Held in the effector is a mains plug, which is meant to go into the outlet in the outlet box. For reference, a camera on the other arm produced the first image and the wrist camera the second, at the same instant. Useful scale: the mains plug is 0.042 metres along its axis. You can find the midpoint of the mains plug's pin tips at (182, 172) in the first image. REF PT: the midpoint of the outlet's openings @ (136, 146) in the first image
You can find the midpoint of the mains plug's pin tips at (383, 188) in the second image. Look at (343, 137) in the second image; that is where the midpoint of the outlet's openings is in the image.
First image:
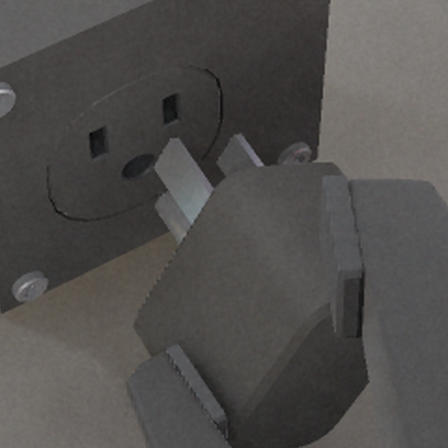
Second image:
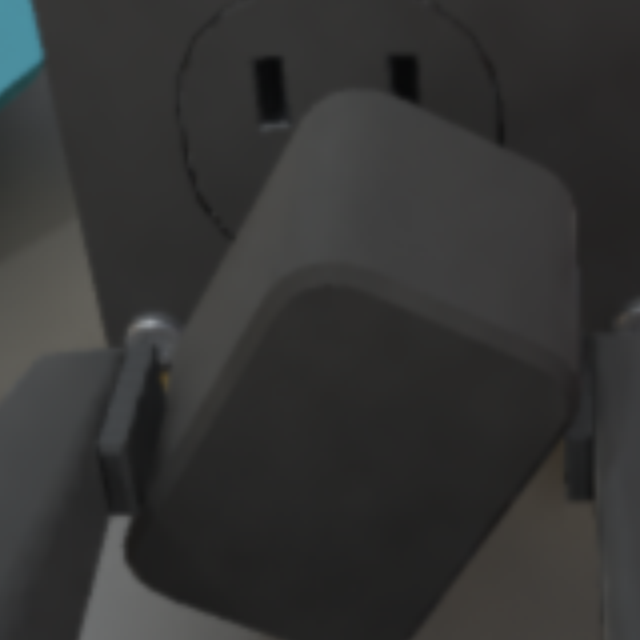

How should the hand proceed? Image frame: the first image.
Turn the mains plug 30.8° counterclockwise, as seen from its tail end. Move the mains plug 3.6 mm left and 2.5 mm toward the camera. Then slide it straight in.
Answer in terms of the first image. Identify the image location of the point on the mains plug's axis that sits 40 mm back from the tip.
(317, 370)
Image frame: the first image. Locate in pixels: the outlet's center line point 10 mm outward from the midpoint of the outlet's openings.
(168, 192)
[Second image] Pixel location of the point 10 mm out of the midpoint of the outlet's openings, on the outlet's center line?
(334, 194)
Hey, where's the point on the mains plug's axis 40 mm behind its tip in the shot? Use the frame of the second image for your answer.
(346, 472)
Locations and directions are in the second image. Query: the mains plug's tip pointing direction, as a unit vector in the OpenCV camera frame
[-0.03, -0.58, 0.81]
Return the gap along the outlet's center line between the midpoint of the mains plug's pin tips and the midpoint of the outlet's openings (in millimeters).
7.0 mm
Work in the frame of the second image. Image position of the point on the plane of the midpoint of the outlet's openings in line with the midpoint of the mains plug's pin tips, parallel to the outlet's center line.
(387, 148)
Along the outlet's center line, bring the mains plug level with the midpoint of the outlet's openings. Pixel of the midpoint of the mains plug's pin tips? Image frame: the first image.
(160, 140)
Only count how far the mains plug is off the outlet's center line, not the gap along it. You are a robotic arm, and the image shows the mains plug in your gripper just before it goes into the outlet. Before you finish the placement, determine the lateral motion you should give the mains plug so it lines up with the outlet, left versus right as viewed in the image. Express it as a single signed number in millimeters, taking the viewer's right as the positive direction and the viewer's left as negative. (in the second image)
-4.4 mm
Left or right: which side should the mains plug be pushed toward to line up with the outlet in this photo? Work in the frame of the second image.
left
